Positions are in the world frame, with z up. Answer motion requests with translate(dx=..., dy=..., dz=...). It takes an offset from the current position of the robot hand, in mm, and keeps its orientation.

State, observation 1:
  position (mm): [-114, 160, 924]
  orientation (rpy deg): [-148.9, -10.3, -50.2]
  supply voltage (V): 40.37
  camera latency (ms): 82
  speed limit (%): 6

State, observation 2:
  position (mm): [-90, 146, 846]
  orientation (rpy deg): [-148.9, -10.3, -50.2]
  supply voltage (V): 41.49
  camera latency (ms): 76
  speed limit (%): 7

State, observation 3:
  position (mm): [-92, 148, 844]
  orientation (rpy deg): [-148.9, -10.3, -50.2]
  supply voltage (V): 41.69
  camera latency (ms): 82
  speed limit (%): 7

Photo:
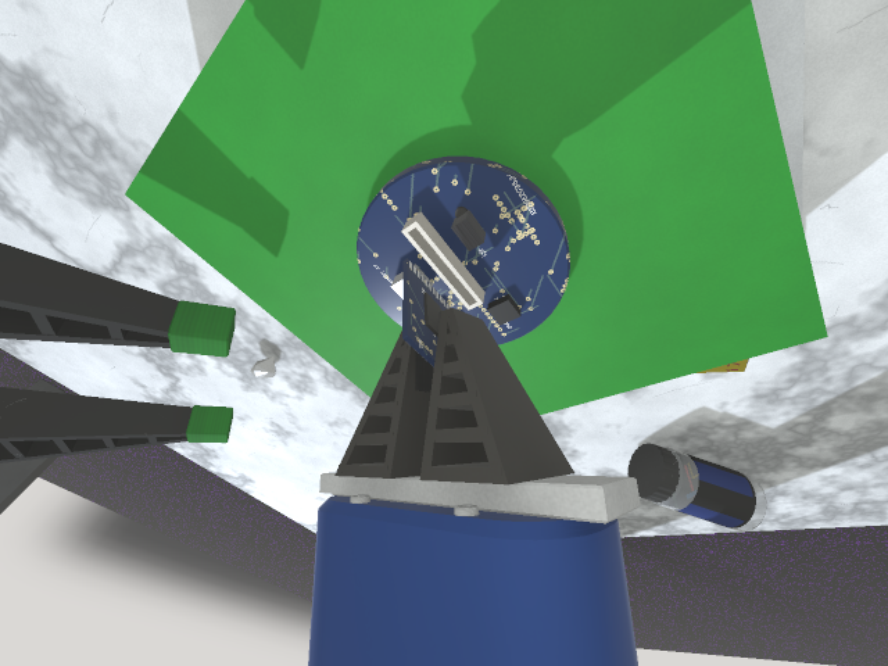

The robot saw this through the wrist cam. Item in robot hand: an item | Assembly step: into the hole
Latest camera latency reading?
82 ms

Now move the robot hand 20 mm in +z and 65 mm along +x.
translate(dx=65, dy=0, dz=20)

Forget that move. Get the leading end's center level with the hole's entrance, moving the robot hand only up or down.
translate(dx=0, dy=0, dz=-12)

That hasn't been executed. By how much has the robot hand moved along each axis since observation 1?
[22, -12, -80]
